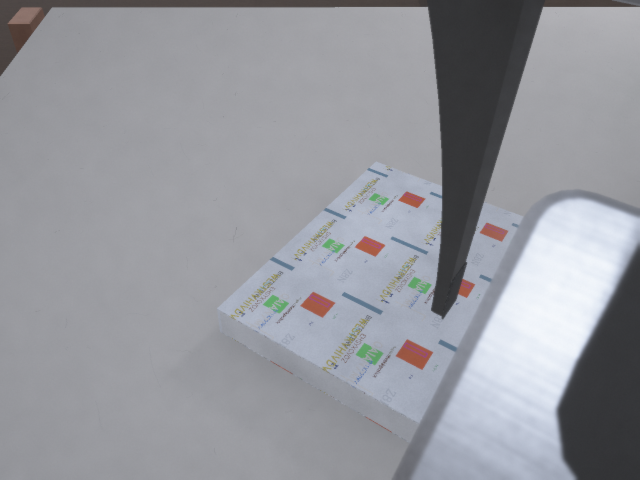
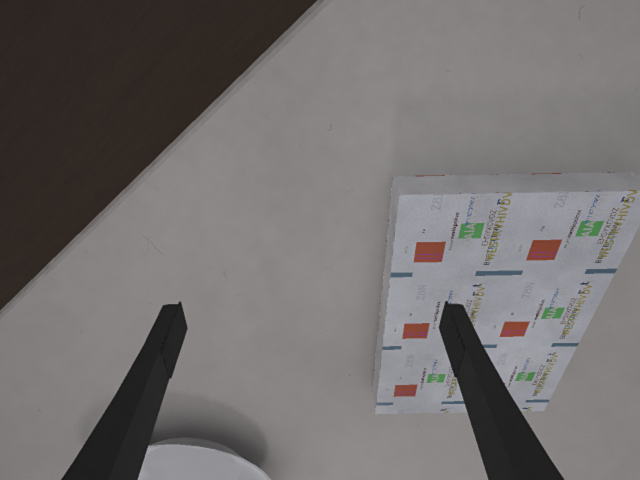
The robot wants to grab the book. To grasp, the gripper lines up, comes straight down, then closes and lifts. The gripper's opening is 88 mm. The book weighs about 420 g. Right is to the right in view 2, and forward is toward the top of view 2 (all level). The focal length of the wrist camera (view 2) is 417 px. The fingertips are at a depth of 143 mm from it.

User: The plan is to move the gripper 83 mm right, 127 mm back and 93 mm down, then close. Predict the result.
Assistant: A finger hits the book on the way in.

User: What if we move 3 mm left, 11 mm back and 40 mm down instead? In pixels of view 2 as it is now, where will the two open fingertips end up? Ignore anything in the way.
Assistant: (204, 266) and (406, 266)

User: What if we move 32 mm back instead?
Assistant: (200, 373) and (427, 372)

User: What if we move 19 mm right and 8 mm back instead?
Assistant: (244, 330) and (492, 329)

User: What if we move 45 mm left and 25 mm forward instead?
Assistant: (19, 258) and (308, 258)

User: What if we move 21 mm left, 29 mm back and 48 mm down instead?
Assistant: (177, 285) and (363, 285)

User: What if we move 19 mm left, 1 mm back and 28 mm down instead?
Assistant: (155, 265) and (377, 265)

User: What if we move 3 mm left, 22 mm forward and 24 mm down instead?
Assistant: (182, 223) and (427, 223)
